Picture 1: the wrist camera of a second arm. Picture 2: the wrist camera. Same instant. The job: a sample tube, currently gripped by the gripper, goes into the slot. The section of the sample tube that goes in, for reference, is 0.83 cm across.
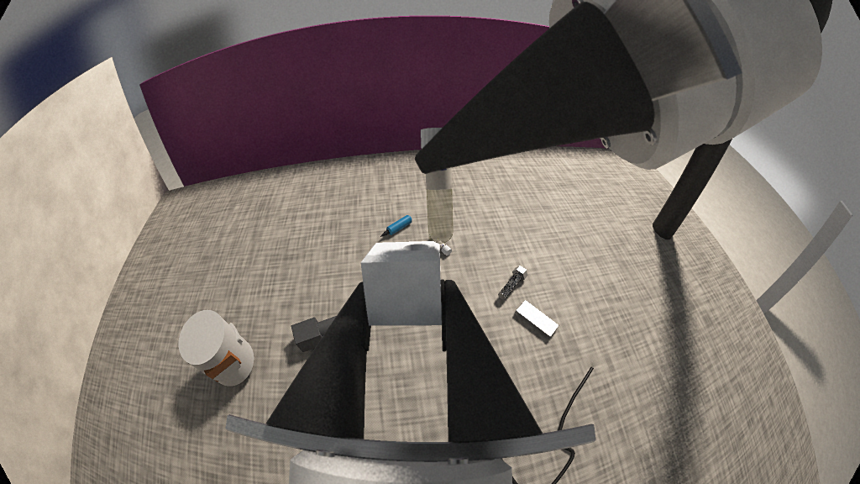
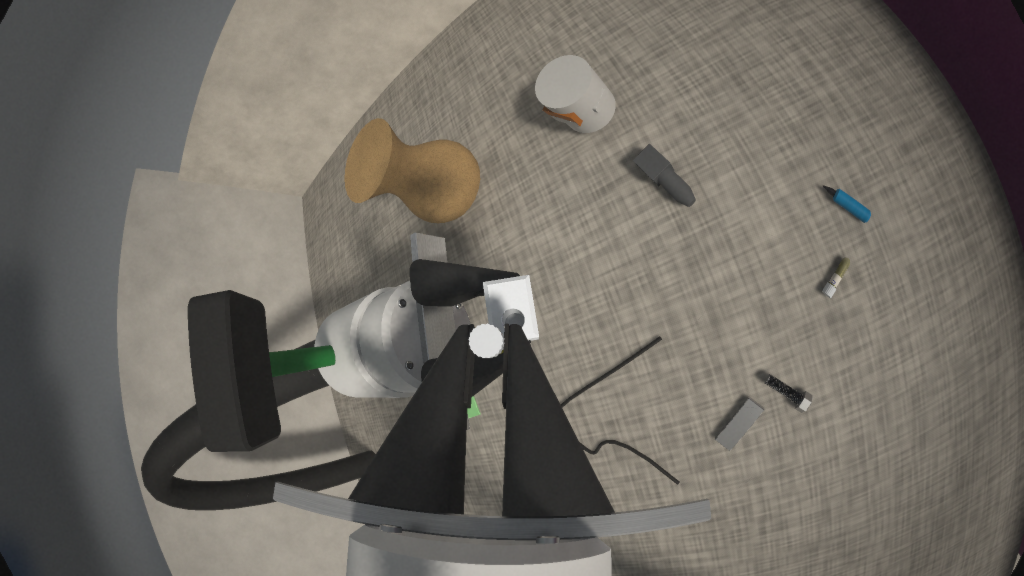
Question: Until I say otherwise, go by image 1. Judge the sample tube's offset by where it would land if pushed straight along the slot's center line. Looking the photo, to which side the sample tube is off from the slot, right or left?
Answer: Right
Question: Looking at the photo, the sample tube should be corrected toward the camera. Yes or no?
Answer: No
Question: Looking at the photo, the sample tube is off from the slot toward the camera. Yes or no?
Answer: Yes
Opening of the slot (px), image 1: (415, 246)
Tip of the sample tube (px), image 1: (441, 242)
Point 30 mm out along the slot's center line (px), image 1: (411, 162)
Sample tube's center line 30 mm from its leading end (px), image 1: (437, 151)
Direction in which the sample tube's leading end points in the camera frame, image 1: [0.04, 0.97, 0.26]
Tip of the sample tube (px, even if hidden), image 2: (497, 344)
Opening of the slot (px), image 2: (513, 319)
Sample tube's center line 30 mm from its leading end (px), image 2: (488, 341)
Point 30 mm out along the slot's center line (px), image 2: (508, 311)
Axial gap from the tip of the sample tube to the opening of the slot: 3 mm
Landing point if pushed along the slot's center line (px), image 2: (498, 344)
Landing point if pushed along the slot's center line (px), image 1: (441, 251)
